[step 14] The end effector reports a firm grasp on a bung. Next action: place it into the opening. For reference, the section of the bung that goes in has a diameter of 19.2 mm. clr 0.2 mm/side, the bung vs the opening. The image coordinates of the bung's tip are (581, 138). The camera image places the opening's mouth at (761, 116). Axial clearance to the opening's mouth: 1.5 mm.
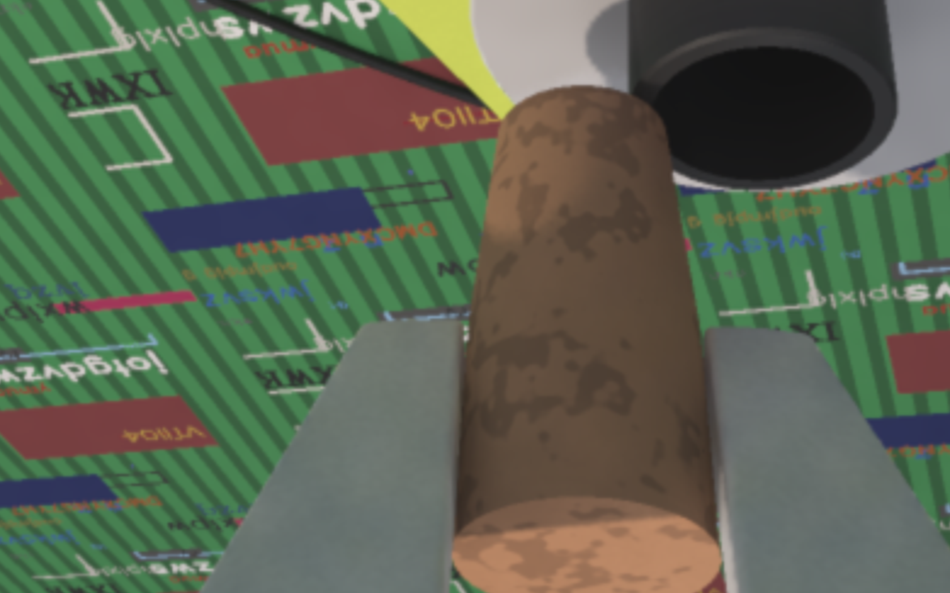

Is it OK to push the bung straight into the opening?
Not yet. Move the bung 16.1 mm right and 0.9 mm toward the camera. Then slide it straight in.
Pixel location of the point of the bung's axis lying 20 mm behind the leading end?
(583, 328)
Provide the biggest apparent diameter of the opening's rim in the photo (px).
224 px
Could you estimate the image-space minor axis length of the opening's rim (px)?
134 px
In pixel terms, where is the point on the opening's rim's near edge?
(764, 46)
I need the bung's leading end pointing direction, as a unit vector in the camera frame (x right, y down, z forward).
[0.06, -0.75, 0.66]
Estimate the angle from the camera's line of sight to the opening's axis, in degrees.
52.5°
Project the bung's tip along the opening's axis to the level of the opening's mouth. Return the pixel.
(582, 124)
